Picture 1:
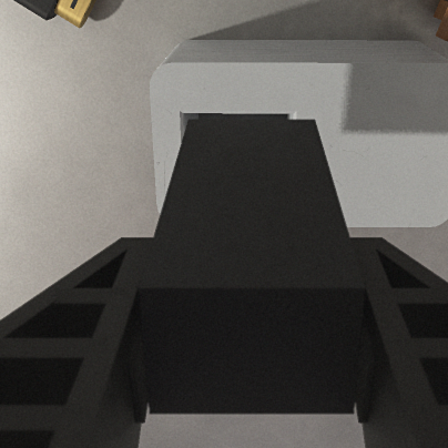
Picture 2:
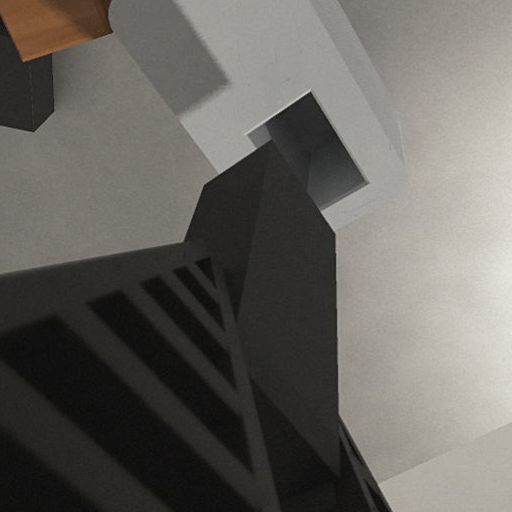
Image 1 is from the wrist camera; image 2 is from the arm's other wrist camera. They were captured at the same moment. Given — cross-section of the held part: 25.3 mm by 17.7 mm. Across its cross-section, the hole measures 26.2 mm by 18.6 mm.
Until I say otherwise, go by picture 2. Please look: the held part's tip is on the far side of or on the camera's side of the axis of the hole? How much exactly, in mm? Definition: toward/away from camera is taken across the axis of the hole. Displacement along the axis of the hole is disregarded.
Far side, 0.9 mm
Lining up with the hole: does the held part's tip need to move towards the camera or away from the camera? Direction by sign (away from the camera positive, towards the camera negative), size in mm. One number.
-0.9
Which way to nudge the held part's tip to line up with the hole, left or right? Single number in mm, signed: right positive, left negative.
6.4
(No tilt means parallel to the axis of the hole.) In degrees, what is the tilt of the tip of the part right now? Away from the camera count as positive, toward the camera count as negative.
+2°
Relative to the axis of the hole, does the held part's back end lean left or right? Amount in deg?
Right, 1°
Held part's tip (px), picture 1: (251,162)
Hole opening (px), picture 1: (238,152)
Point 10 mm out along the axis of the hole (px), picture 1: (237,164)
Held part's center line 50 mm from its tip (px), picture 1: (251,270)
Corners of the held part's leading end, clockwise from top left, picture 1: (188,119), (315,119), (311,202), (191,202)
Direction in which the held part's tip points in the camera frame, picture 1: [0.00, -0.49, 0.87]
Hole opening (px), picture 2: (306,159)
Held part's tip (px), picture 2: (270,209)
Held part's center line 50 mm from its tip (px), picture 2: (249,346)
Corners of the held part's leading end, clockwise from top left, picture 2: (204,184), (271,138), (335,234), (270,271)
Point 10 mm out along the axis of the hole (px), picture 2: (304,176)
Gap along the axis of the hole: 27.2 mm
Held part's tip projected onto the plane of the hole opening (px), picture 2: (281,158)
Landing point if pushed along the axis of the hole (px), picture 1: (253,130)
